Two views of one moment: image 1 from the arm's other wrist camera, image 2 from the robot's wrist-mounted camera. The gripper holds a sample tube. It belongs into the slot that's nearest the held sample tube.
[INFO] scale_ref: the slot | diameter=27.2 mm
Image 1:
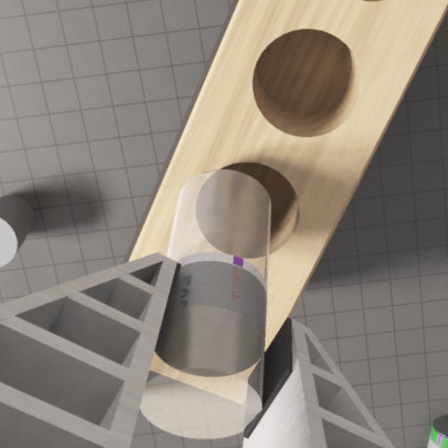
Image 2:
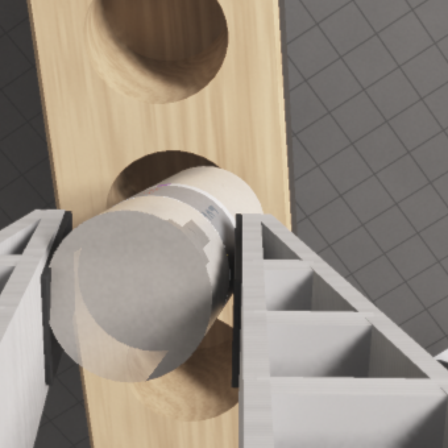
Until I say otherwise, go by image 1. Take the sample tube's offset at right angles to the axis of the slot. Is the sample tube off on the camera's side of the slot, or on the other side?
the camera's side

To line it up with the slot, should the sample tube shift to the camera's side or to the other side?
the other side

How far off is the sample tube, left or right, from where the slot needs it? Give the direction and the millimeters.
6.0 mm left

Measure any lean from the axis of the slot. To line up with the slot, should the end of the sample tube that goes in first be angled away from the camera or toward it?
away

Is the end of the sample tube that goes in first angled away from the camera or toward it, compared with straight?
toward
